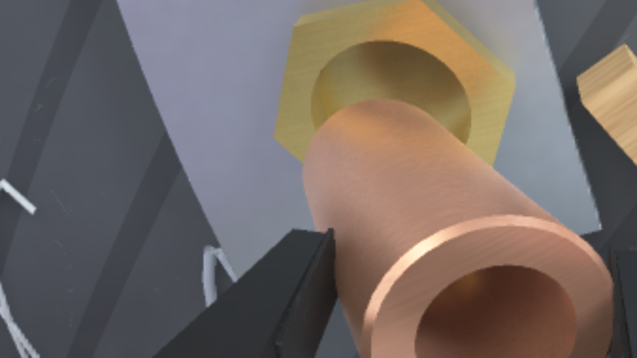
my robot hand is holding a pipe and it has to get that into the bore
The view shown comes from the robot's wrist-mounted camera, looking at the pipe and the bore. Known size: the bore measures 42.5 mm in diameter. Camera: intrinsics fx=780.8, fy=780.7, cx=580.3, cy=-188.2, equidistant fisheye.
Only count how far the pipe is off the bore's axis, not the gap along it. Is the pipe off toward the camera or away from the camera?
away from the camera
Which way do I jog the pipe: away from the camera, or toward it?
toward
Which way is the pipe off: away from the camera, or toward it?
away
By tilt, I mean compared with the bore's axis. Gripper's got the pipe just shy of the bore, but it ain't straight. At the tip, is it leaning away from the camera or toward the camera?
Away
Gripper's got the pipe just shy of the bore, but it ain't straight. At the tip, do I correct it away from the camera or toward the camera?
Toward
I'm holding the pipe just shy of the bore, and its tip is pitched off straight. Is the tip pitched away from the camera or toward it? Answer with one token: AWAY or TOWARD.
AWAY
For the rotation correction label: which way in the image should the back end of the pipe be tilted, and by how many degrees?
Left, 14.1°
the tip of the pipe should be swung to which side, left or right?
right
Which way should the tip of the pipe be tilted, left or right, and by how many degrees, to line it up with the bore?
Right, 14.1 degrees
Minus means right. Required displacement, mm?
2.0 mm
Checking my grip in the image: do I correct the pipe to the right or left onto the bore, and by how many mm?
Left, 2.0 mm
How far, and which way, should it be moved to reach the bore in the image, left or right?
2.0 mm left
